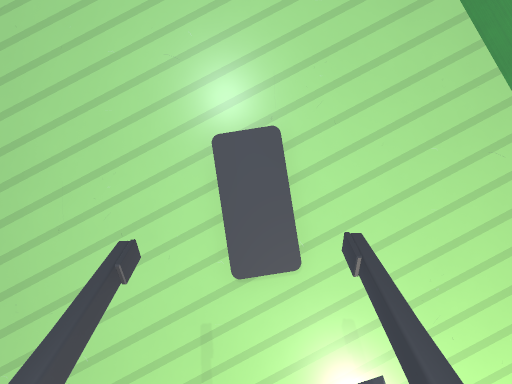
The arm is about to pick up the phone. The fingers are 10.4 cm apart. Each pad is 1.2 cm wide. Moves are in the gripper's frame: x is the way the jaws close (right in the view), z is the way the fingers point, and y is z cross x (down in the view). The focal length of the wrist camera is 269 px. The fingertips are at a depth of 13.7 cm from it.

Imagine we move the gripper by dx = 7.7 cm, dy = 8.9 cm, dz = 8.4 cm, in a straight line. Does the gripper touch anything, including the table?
No
